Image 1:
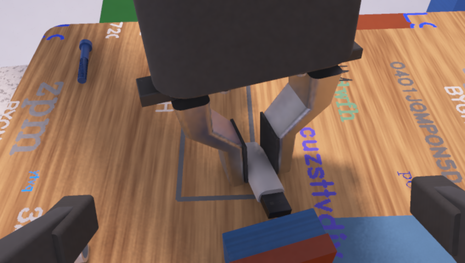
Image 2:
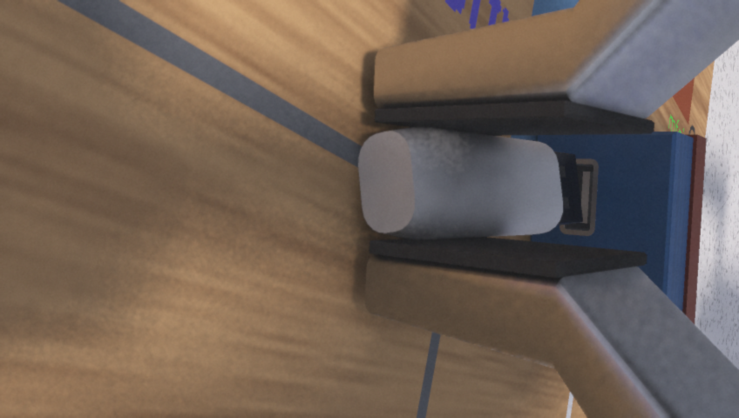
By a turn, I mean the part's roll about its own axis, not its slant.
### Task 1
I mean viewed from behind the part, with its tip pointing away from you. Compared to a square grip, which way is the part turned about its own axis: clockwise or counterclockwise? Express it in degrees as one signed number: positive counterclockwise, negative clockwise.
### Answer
10
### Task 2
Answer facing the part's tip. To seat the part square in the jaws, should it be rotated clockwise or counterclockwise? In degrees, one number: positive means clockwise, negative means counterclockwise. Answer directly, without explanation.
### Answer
-10
